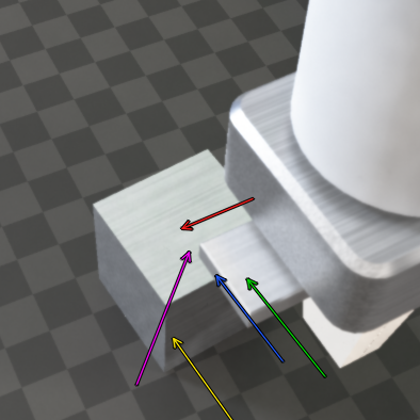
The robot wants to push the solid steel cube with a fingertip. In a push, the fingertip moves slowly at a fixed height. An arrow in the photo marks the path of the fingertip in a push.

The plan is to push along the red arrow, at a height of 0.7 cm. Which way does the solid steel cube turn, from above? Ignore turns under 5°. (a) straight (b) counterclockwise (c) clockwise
b
